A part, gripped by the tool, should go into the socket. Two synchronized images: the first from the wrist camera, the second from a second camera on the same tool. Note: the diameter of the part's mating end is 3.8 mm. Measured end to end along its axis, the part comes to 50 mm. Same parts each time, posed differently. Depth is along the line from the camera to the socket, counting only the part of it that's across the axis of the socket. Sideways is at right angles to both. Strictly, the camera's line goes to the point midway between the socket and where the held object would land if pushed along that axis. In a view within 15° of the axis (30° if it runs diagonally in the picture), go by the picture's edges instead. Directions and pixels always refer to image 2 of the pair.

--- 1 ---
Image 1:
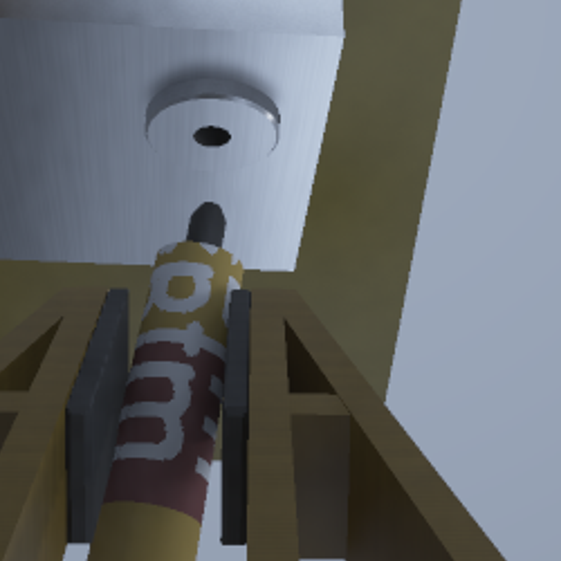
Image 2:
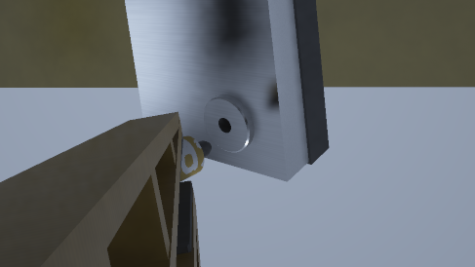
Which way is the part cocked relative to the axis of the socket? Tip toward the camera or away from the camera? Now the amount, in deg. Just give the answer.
Away, 4 deg
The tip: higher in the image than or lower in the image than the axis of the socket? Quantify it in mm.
Lower, 2.2 mm
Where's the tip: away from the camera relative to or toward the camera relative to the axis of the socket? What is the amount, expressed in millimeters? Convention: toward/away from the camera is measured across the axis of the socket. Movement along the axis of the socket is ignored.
Toward, 2.9 mm
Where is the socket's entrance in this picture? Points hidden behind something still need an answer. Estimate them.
(224, 125)
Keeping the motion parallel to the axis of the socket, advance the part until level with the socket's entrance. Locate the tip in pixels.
(235, 128)
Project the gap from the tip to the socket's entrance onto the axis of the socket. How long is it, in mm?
11.2 mm

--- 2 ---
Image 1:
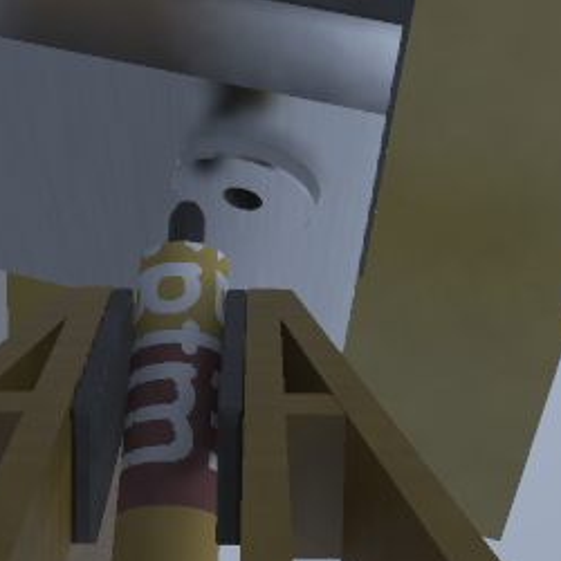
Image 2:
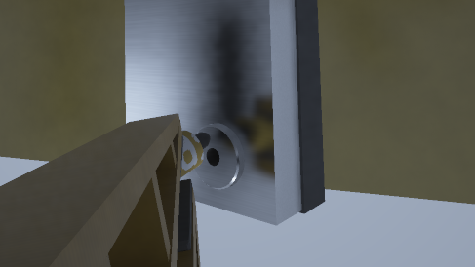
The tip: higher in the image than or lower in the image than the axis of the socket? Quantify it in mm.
Higher, 4.8 mm
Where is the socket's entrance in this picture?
(212, 156)
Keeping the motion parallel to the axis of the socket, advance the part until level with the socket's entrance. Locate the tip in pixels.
(213, 135)
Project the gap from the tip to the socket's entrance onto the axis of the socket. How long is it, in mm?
2.3 mm

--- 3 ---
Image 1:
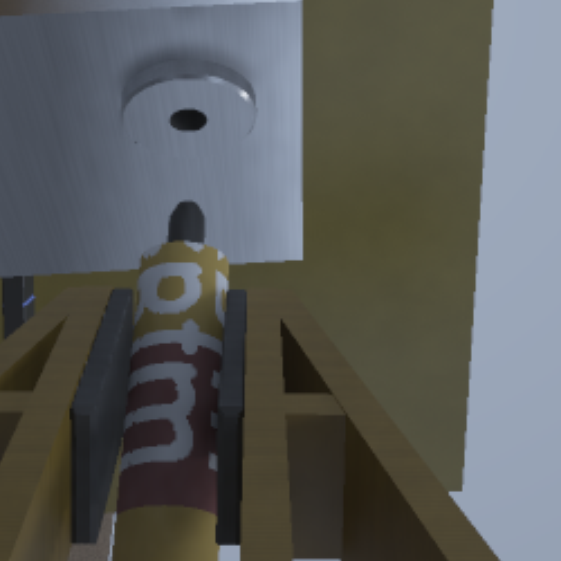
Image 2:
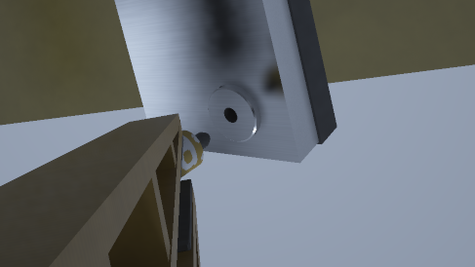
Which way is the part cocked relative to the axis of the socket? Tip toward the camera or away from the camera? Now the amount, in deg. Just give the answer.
0 deg
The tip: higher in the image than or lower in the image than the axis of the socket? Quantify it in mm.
Lower, 0.8 mm
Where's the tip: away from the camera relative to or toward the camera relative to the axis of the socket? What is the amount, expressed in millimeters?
Toward, 1.0 mm
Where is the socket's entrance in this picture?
(230, 115)
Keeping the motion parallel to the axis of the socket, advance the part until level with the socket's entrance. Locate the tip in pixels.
(234, 116)
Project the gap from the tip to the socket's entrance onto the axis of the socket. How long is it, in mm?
12.1 mm

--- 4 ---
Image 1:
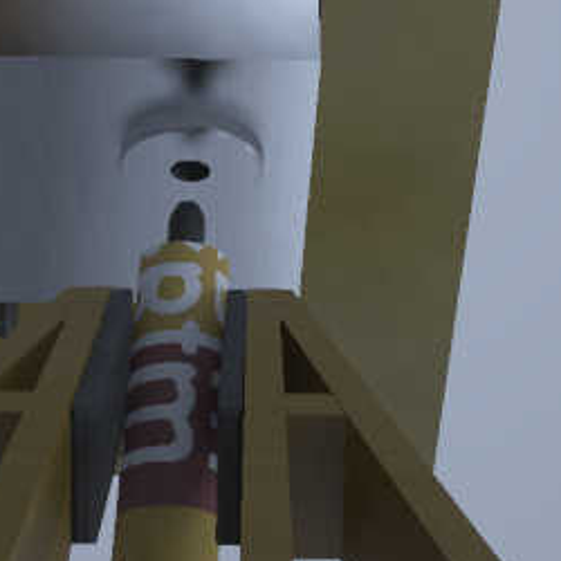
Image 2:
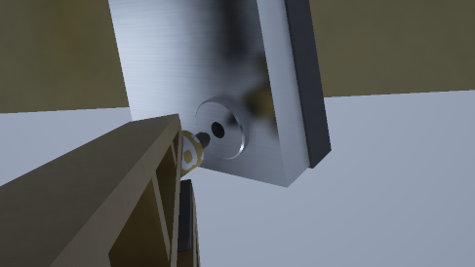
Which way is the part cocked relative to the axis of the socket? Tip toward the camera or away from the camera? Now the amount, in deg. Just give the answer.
0 deg
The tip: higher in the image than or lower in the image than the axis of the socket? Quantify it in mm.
0.0 mm
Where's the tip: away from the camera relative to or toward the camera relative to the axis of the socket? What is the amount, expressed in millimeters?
0.0 mm
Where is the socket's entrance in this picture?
(217, 130)
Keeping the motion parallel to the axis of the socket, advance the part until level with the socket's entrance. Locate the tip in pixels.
(217, 130)
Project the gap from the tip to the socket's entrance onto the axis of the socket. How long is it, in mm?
4.3 mm
